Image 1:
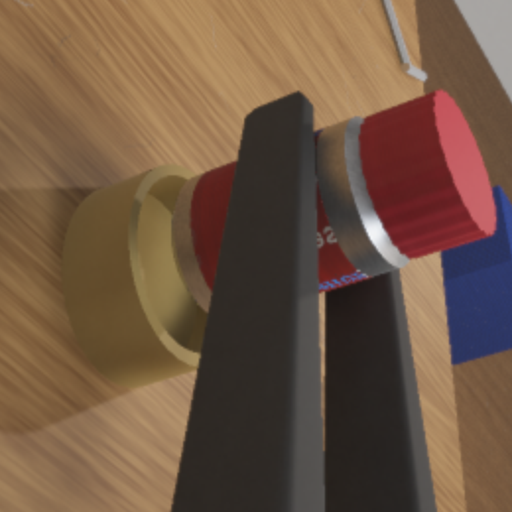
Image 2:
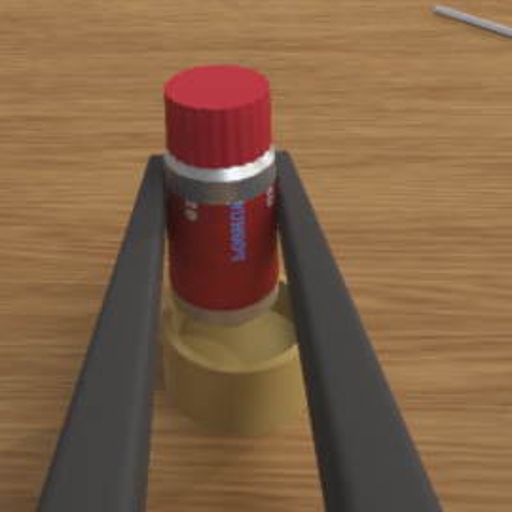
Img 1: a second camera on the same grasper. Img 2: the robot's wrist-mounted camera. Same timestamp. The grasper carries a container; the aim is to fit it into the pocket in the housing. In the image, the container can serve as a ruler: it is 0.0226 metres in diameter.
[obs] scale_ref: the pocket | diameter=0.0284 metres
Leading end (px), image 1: [205, 248]
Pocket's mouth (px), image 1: [190, 259]
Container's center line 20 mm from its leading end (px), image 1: [313, 211]
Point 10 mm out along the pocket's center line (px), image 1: [241, 241]
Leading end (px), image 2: [224, 295]
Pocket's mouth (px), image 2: [239, 313]
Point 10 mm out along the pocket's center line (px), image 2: [238, 268]
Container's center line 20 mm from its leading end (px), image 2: [221, 204]
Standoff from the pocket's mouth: 5.2 mm
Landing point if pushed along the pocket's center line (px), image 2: [225, 318]
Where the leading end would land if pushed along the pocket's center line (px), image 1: [178, 258]
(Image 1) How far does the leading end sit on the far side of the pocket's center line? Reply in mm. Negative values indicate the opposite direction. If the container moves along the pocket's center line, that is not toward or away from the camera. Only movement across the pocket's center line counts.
-3.2
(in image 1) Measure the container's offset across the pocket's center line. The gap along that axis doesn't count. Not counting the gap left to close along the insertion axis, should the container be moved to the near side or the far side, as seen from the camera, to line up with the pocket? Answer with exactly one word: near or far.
far
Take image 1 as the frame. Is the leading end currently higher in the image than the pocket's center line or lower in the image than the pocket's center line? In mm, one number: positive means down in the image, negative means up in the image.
-0.9
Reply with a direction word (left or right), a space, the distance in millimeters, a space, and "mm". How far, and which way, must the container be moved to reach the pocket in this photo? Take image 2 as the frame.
right 3.0 mm
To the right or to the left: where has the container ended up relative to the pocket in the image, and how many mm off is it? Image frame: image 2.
To the left, 3.0 mm
